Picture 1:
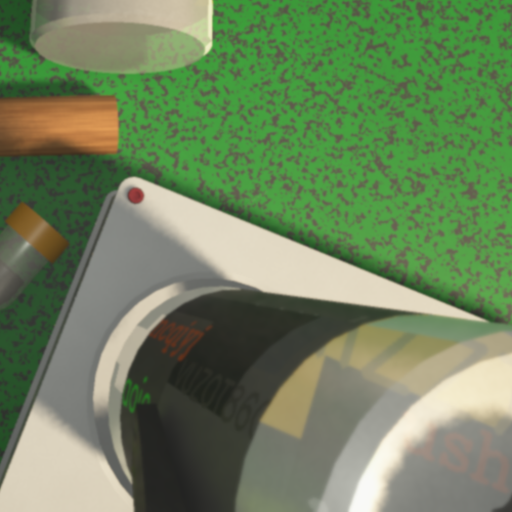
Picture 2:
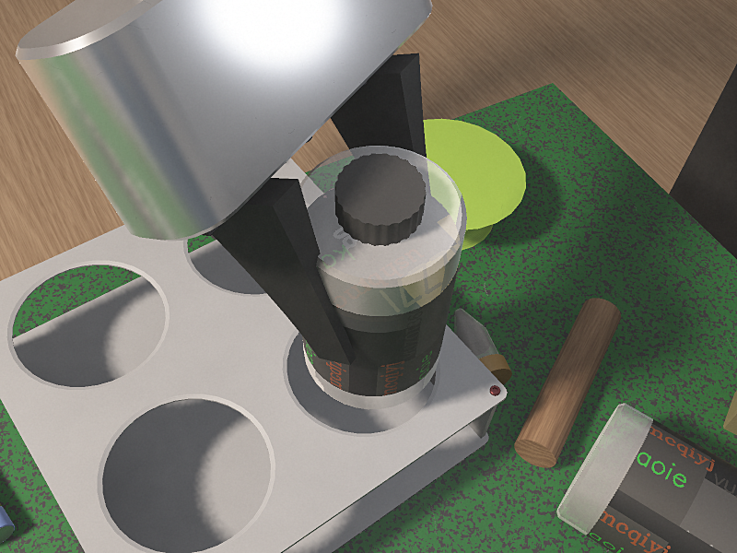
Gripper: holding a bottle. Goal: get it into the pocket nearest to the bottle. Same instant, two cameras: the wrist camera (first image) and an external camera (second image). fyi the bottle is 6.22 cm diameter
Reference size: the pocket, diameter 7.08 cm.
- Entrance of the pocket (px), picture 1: [216, 404]
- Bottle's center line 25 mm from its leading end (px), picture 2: [373, 322]
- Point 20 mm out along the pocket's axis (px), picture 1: [236, 422]
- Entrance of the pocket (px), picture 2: [361, 364]
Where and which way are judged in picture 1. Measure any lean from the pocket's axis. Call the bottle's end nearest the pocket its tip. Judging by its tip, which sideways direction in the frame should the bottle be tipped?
Right
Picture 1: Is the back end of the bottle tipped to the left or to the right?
right
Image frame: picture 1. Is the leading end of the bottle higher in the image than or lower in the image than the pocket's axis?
Higher
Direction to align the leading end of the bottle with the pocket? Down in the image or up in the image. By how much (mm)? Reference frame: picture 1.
3 mm down
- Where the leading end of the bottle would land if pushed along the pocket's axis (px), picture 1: [208, 394]
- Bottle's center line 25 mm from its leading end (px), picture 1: [261, 430]
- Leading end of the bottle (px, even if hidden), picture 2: [371, 348]
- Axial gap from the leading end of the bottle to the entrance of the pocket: 14 mm
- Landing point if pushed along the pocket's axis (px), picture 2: [369, 364]
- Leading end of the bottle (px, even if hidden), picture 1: [221, 405]
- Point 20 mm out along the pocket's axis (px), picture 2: [364, 341]
